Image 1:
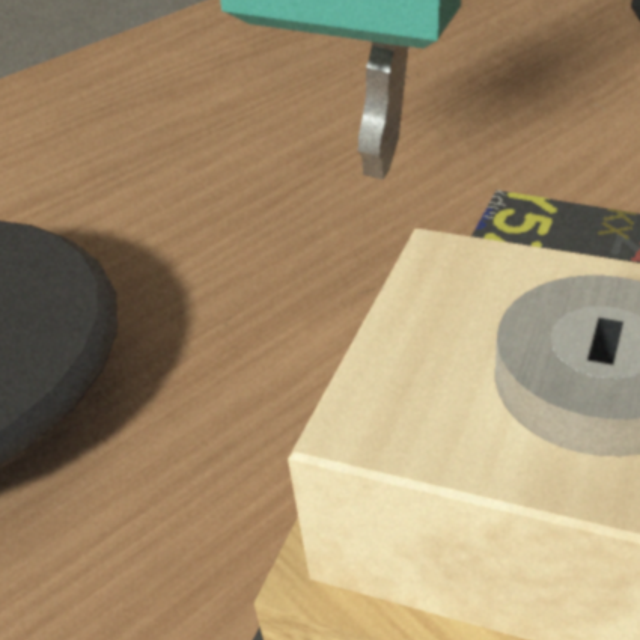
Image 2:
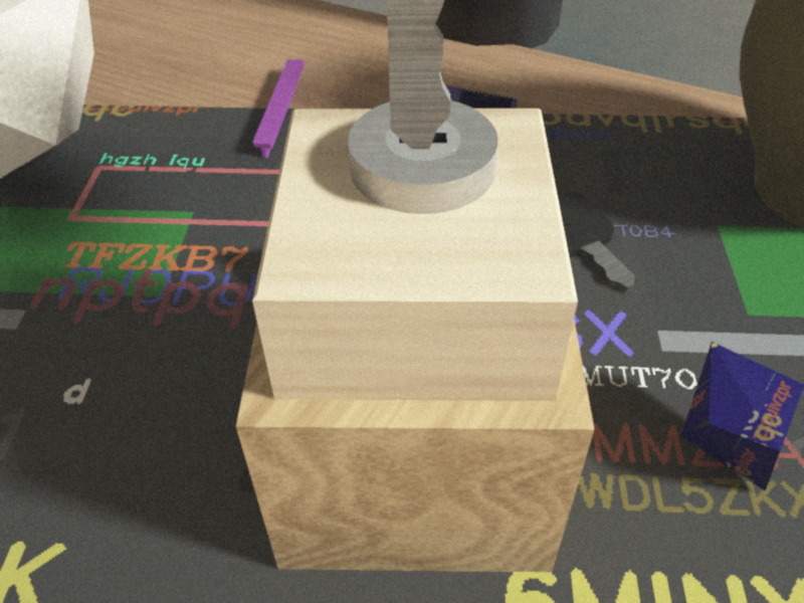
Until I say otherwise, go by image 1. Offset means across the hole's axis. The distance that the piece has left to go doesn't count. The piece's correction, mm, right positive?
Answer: 31 mm

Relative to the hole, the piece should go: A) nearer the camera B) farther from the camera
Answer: A

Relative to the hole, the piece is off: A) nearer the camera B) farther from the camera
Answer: B

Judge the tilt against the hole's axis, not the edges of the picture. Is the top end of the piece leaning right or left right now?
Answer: Right

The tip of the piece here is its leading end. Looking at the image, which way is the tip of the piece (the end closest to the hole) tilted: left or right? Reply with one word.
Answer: left

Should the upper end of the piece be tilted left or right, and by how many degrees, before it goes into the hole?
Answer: Left, 8 degrees
